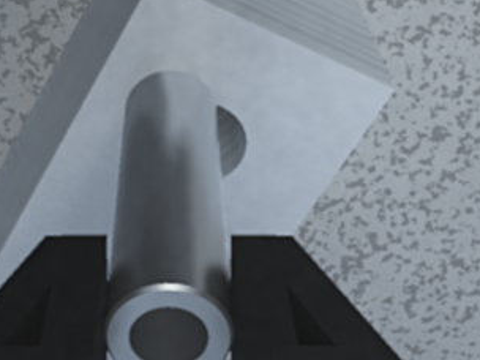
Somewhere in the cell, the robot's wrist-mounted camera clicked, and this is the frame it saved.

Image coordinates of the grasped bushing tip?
(170, 110)
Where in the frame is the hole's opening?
(198, 143)
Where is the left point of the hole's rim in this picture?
(149, 144)
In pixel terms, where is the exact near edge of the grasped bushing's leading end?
(169, 70)
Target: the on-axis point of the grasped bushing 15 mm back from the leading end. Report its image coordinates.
(169, 228)
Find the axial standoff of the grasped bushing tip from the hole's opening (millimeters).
0.2
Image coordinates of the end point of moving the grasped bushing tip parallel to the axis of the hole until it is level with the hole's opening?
(170, 109)
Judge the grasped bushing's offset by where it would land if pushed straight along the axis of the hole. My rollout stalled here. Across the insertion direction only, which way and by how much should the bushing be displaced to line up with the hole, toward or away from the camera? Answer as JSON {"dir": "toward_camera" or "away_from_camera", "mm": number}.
{"dir": "away_from_camera", "mm": 3.6}
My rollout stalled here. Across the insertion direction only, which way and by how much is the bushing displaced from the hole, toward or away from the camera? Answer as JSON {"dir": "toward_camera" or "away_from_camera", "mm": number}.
{"dir": "toward_camera", "mm": 3.6}
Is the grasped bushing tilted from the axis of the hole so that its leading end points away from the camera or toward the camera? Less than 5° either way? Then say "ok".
ok
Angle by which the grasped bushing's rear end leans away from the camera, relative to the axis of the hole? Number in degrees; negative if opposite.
0
